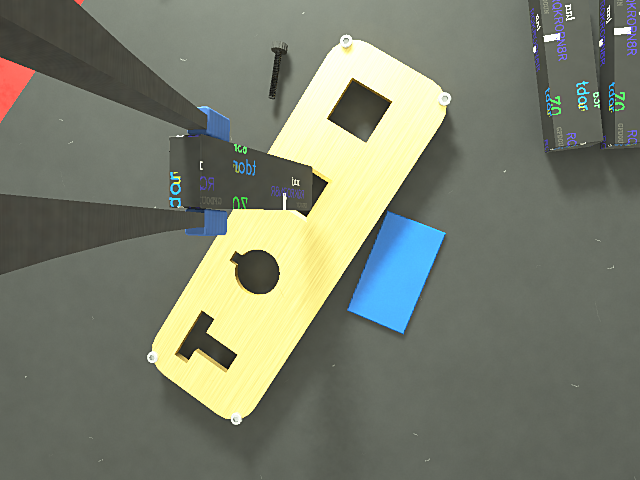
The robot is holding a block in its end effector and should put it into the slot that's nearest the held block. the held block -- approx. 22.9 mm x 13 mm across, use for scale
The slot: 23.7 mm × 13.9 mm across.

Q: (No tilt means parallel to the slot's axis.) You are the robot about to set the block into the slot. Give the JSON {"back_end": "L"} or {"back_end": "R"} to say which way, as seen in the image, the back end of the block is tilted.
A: {"back_end": "L"}
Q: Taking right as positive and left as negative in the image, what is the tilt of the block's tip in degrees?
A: 14°
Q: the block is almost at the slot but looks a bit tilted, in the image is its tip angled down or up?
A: its tip is angled up.
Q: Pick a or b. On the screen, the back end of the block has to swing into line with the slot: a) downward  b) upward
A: b
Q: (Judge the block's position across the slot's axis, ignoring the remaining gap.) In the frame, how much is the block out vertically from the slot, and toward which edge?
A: 1.0 mm, toward the top edge
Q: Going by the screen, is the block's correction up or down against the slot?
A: The correction is down on the screen.
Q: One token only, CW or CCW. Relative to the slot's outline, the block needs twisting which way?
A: CW
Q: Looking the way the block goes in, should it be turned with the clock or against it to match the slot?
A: With it
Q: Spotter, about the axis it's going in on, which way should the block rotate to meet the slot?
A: Clockwise
